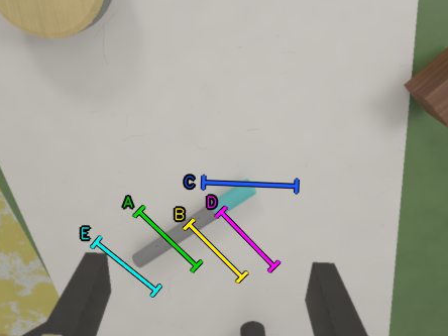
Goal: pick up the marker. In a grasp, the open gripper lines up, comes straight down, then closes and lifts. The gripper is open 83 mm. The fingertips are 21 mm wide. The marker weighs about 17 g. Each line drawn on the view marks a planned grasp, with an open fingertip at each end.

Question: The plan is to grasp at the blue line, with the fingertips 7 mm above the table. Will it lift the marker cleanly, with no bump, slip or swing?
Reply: No.
